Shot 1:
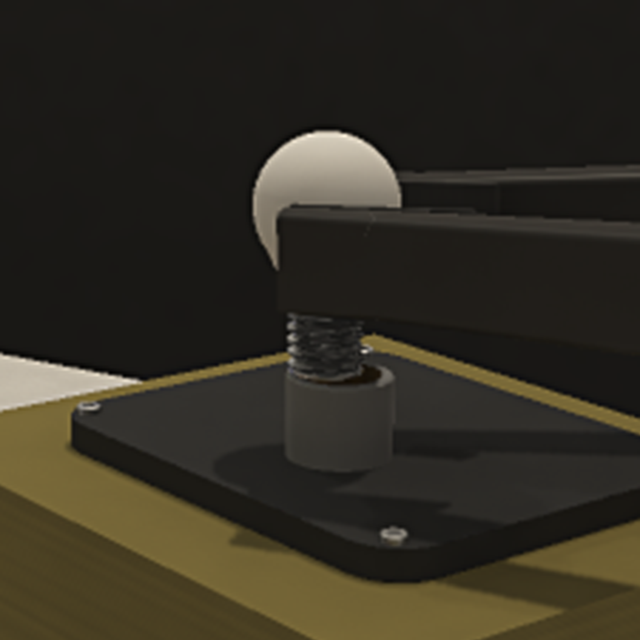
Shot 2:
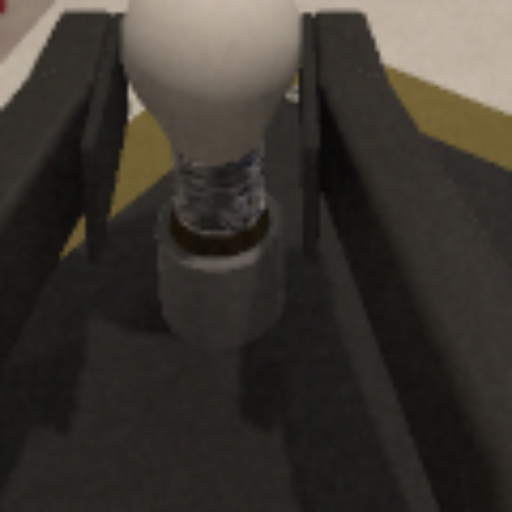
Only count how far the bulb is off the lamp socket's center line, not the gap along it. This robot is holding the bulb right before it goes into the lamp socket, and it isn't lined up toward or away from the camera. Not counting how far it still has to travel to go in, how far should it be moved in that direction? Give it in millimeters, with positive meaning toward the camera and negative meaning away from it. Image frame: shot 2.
+2.7 mm

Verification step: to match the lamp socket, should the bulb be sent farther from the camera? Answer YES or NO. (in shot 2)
NO

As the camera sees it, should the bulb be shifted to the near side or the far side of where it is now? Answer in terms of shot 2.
the near side
